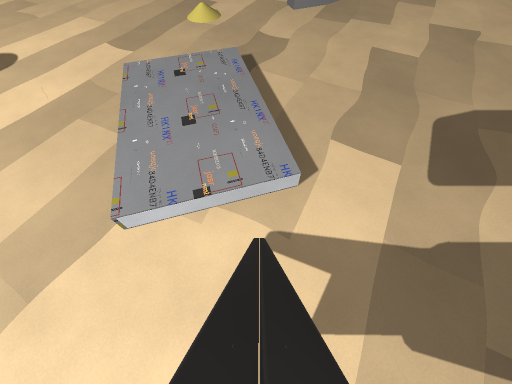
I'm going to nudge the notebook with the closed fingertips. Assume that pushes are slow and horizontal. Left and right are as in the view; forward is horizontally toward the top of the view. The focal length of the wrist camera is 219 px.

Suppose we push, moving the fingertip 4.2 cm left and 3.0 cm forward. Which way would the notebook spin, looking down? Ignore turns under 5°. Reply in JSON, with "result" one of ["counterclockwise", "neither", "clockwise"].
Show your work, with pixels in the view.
The push goes from (259, 242) to (182, 189).
In the view, it goes mostly left.
The center of mass is at (195, 113).
The push's line passes below the center of mass.
Pushing left, below the center of mass, turns it clockwise.
Answer: {"result": "clockwise"}

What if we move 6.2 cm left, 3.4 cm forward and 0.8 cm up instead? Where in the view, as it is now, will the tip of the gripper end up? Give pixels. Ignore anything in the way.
(140, 175)
